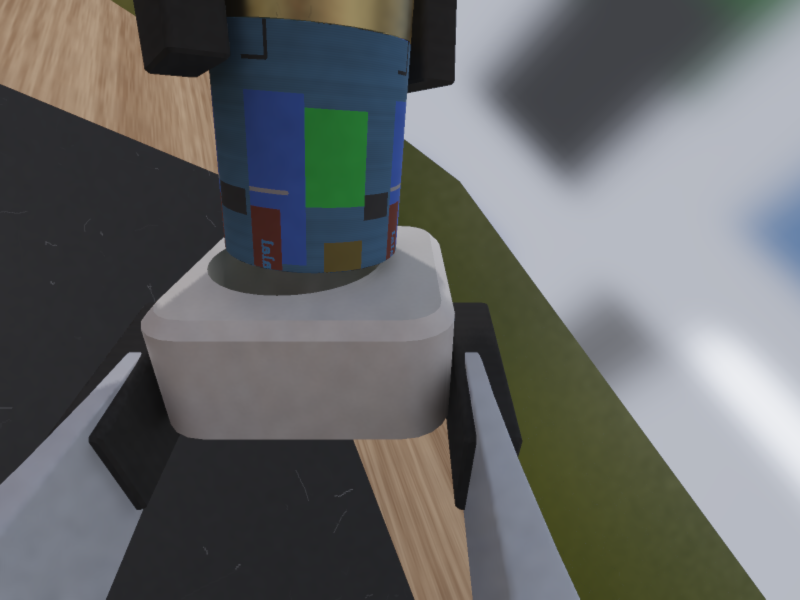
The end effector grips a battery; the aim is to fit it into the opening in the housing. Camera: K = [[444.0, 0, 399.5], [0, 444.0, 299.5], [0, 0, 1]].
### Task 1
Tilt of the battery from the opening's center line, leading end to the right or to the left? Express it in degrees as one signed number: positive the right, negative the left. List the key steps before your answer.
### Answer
Leading end at (313, 244)
30 mm back along its center line: (312, 77)
If it were straight, that would be at (297, 77)
The difference has a component of 15.1 px to the right
At about 5.96 px/mm, that's 15.1 / 5.96 = 2.5 mm
Its rear end leans asin(2.5 / 30) = 5° that way, so its leading end points to the left
Final answer: -5
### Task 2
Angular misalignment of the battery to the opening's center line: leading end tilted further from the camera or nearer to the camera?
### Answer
nearer
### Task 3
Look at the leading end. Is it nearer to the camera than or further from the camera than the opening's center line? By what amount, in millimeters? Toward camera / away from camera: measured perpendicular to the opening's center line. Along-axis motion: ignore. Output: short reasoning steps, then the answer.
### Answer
Leading end at (313, 244), opening at (297, 257)
Gap along the axis ≈ 1.8 mm
Pushed straight in, it lands at (314, 253)
Its miss has a component of 2.6 px further from the camera
Scale that way ≈ 1.83 px/mm
Offset = 2.6 / 1.83 = 1.4 mm
Final answer: further, 1.4 mm
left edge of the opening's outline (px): (208, 264)
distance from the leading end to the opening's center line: 3.6 mm
